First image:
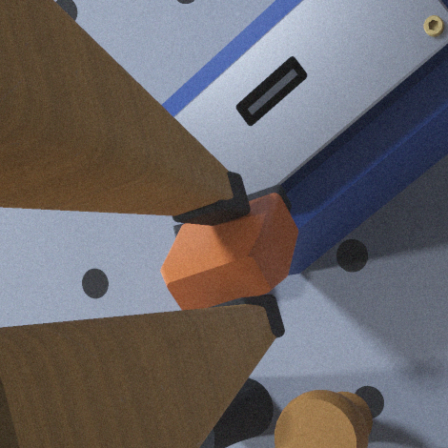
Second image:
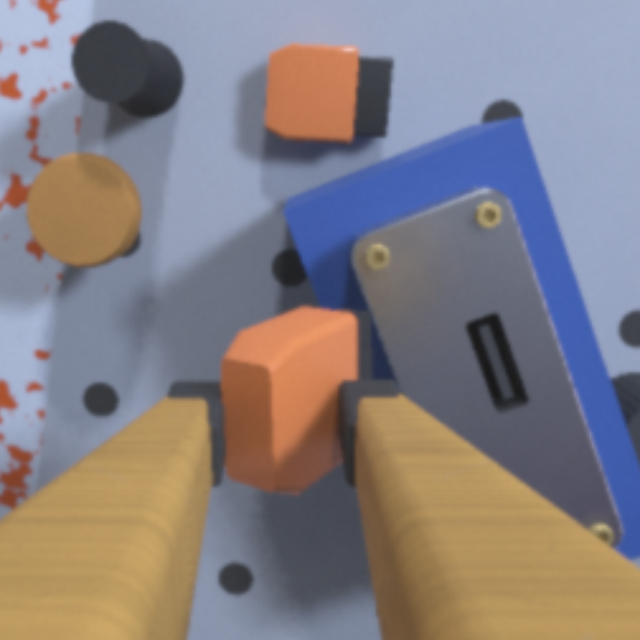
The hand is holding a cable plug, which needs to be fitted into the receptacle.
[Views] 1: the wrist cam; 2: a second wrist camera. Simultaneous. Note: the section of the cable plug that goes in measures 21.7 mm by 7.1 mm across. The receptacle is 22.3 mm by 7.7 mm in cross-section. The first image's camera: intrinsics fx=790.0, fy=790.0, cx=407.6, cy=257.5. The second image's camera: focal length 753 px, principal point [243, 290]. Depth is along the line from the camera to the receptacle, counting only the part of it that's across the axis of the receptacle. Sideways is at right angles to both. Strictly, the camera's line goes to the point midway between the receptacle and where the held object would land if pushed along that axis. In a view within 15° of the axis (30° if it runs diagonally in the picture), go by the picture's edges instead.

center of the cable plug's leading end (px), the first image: [247, 208]
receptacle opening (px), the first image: [271, 91]
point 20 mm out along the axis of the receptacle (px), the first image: [239, 78]
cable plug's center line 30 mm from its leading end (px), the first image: [223, 275]
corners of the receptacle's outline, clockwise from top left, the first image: [234, 106], [292, 54], [309, 76], [249, 127]
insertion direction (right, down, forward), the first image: [0.24, -0.04, 0.97]
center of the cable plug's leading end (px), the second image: [355, 364]
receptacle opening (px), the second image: [497, 363]
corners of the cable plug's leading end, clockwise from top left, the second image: [338, 307], [371, 311], [372, 421], [340, 414]
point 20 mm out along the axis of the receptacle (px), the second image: [523, 391]
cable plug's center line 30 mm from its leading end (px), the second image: [264, 415]
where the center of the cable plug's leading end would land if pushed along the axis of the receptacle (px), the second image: [348, 336]
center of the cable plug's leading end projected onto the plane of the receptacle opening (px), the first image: [283, 210]
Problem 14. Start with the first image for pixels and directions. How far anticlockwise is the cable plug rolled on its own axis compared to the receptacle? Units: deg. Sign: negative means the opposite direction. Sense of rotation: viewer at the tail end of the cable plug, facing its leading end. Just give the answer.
-20
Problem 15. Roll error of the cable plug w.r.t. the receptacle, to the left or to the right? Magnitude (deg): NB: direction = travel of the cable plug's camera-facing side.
right, 20°
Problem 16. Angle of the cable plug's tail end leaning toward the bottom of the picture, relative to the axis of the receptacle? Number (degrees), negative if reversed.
+26
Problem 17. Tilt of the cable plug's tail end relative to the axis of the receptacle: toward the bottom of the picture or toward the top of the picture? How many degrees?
down, 26°
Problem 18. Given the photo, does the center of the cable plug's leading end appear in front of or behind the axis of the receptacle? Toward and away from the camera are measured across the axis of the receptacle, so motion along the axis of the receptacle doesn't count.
in front
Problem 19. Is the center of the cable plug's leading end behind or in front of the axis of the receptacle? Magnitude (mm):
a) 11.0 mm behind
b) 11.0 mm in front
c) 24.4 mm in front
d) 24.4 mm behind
b
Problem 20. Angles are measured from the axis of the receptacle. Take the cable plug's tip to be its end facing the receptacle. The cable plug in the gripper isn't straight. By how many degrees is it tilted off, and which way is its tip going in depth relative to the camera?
20°, tip away from the camera
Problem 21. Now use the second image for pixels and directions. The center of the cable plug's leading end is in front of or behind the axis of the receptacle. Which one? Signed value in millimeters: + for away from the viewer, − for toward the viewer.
-22.1
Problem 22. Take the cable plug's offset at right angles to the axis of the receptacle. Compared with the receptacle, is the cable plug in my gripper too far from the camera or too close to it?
It's too close to the camera.
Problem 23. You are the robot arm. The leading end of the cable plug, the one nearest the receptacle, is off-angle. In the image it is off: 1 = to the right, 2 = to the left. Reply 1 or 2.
1
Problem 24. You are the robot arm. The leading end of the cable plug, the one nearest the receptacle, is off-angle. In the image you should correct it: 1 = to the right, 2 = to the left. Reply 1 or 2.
2
